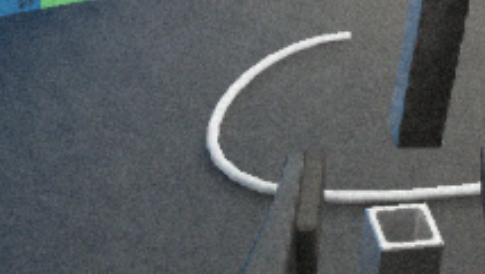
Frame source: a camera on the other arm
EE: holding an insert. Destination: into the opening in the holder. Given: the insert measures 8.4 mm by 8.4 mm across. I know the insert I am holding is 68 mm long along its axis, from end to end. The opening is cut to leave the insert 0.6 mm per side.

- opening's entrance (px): [404, 225]
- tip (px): [414, 134]
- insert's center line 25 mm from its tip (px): [436, 16]
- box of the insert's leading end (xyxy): [388, 119, 442, 148]
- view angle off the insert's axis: 53.9 degrees
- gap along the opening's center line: 20.1 mm
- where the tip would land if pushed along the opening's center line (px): [401, 218]
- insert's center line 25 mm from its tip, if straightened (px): [433, 16]

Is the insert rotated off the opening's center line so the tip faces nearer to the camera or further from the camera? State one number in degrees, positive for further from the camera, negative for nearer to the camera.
-0.5

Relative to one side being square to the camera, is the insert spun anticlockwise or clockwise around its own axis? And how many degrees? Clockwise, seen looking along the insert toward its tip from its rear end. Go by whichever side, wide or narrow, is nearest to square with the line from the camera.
anticlockwise, 17.2 degrees

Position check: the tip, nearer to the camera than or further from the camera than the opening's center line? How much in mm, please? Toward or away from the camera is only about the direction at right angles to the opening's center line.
further, 1.8 mm

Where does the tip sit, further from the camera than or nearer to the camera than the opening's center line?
further
